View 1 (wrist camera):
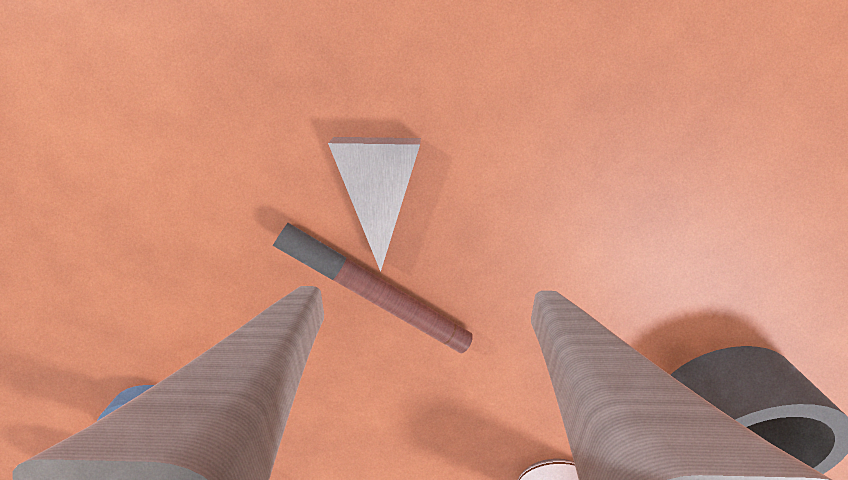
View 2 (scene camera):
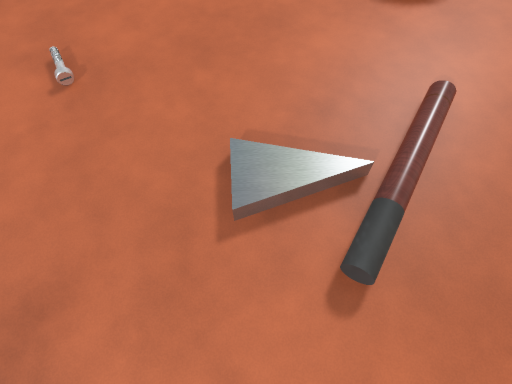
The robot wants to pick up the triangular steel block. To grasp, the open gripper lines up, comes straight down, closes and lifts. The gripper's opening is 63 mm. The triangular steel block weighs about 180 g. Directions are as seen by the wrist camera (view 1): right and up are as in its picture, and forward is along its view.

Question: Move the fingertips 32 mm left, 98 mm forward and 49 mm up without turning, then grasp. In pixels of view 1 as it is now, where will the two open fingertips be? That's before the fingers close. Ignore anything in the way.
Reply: (311, 185) and (425, 187)

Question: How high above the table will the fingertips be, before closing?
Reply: 6 mm

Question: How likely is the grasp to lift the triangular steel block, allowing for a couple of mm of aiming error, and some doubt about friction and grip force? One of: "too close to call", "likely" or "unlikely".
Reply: likely

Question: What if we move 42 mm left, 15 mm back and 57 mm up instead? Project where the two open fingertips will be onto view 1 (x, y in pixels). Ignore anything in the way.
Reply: (147, 94) and (387, 97)

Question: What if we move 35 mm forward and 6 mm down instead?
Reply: (346, 303) and (507, 306)

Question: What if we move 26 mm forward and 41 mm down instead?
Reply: (341, 401) and (512, 405)

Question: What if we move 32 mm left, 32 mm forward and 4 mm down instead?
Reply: (261, 300) and (426, 303)

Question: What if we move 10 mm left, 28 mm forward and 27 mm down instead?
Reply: (315, 363) and (484, 367)

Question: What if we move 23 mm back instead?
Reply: (297, 318) and (560, 323)
